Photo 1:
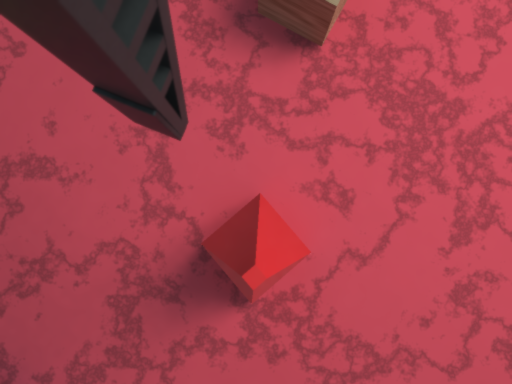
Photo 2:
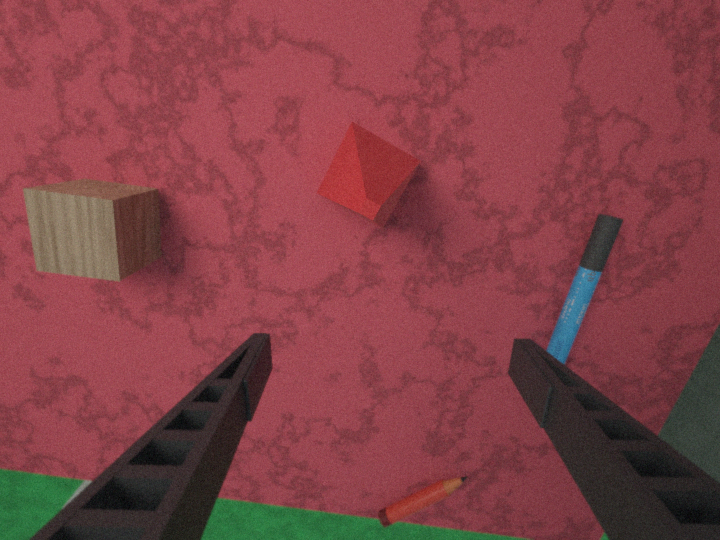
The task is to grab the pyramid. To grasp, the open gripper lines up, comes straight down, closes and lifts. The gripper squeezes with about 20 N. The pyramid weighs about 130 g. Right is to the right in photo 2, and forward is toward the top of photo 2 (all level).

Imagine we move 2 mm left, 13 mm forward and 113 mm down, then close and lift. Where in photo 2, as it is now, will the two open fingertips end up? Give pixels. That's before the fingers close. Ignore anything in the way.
(309, 233) and (443, 235)

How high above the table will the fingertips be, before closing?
55 mm

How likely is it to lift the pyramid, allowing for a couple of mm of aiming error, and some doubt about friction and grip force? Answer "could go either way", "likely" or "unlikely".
unlikely
